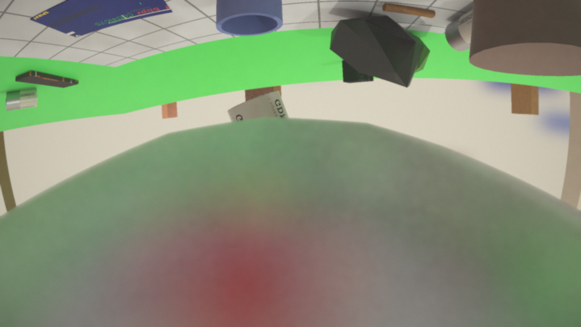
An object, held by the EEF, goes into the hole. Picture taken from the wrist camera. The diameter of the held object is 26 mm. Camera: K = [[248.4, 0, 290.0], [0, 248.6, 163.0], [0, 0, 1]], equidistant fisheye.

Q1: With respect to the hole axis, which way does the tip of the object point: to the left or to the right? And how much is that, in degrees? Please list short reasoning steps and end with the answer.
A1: Tip at (252, 100)
10 mm back along its center line: (260, 119)
If it were straight, that would be at (253, 121)
The difference has a component of 6.6 px to the right
At about 2.11 px/mm, that's 6.6 / 2.11 = 3.1 mm
Its rear end leans asin(3.1 / 10) = 18° that way, so its tip points to the left
=> left, 18 deg
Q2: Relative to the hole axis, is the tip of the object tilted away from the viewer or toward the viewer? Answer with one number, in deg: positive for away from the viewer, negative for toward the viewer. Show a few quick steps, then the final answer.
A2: If it were straight, the object would be seen about 86° from end-on
It's seen about 87° from end-on
Its rear end leans 87 - 86 = 1° away from the viewer, so its tip points toward the viewer
=> -1
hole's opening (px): (249, 25)
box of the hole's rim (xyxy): [221, 15, 277, 34]
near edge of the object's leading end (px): (252, 98)
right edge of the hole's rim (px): (277, 24)
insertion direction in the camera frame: [-0.05, -0.98, -0.20]
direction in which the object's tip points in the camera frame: [-0.35, -0.91, -0.23]
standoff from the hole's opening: 36.5 mm
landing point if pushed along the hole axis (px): (249, 27)
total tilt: 18 deg
